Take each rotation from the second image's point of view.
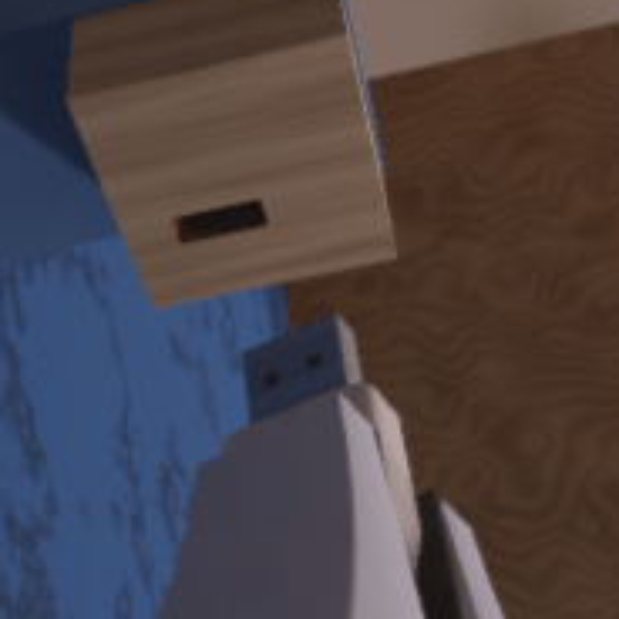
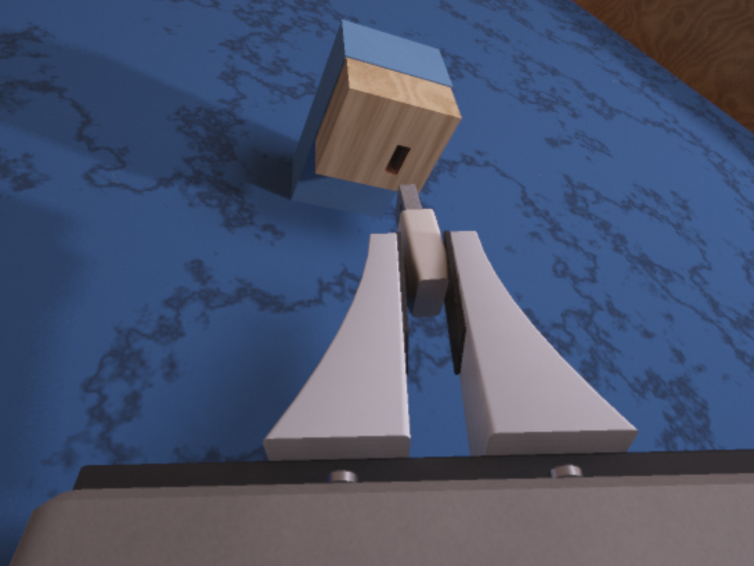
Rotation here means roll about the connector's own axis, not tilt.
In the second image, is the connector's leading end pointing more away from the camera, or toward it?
Away
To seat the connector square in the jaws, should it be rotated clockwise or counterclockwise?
Counterclockwise
